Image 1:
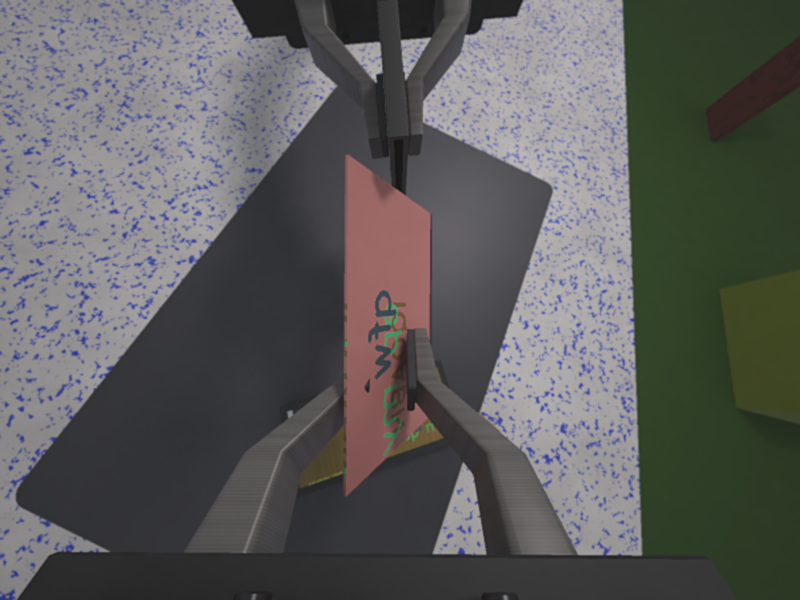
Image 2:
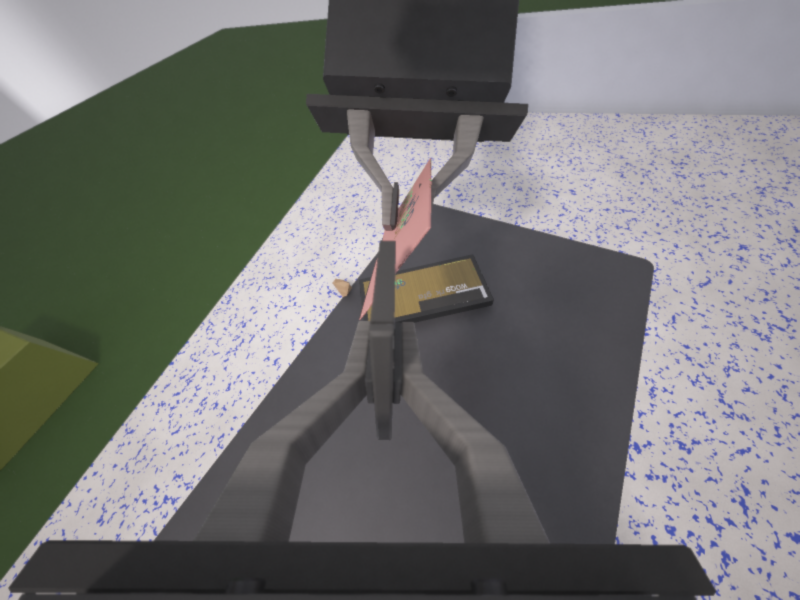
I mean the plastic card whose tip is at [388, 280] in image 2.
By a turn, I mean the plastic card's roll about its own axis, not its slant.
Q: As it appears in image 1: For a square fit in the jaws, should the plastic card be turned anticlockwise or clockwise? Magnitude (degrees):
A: 30° clockwise

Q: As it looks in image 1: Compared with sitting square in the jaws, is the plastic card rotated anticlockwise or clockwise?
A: anticlockwise

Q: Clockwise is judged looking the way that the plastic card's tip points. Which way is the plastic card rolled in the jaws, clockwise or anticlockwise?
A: anticlockwise

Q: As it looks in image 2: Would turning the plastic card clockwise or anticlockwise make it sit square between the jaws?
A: anticlockwise
